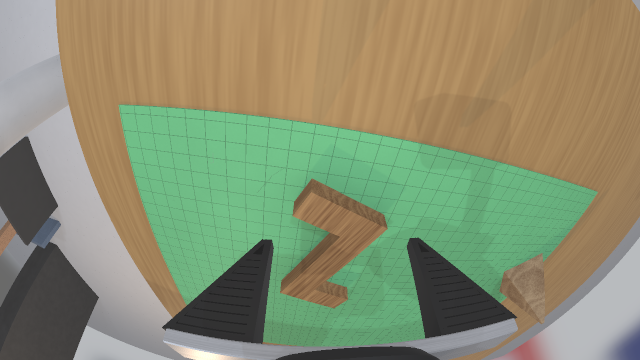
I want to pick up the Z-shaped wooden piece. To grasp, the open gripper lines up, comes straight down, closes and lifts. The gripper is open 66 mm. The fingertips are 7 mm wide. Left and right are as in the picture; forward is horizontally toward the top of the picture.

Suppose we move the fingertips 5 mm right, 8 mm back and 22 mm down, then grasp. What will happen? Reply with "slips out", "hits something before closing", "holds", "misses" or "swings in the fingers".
holds
